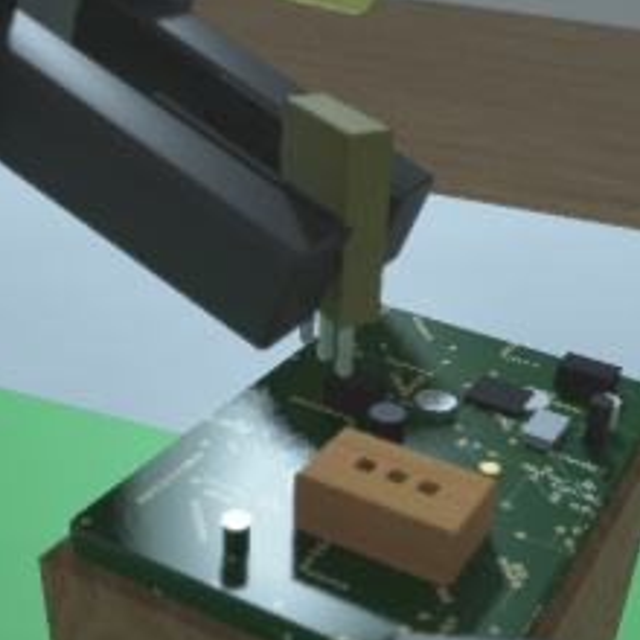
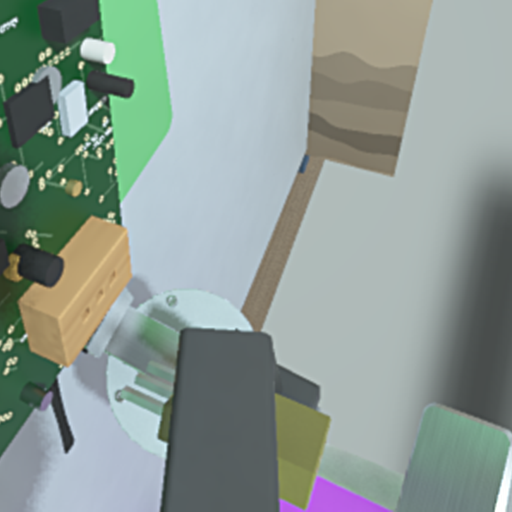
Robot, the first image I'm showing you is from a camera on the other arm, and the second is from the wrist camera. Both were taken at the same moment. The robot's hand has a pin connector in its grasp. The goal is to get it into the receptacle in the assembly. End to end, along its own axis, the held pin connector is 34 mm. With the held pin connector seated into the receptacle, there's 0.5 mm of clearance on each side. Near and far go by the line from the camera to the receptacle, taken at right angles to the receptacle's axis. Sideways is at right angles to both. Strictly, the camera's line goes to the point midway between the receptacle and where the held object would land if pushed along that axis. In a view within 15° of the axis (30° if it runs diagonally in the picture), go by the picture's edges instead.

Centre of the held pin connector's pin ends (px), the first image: [324, 356]
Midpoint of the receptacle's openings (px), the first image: [397, 476]
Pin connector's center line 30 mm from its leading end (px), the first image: [335, 142]
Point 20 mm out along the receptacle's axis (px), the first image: [409, 353]
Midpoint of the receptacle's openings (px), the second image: [100, 295]
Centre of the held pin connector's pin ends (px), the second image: [136, 377]
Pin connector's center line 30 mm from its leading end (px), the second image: [298, 450]
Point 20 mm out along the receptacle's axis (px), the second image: [187, 330]
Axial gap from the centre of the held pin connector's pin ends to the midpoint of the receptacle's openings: 15.6 mm
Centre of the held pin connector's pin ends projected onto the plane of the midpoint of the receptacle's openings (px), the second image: [65, 345]
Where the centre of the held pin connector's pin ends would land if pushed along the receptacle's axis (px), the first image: [320, 450]
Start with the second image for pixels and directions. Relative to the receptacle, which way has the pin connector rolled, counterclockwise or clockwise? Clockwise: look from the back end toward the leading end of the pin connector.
Clockwise
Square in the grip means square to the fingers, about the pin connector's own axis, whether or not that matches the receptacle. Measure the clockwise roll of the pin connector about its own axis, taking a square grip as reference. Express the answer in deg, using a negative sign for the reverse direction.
+29.3
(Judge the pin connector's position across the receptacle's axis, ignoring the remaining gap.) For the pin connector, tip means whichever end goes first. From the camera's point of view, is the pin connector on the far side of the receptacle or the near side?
The near side
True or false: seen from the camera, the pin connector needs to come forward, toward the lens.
False
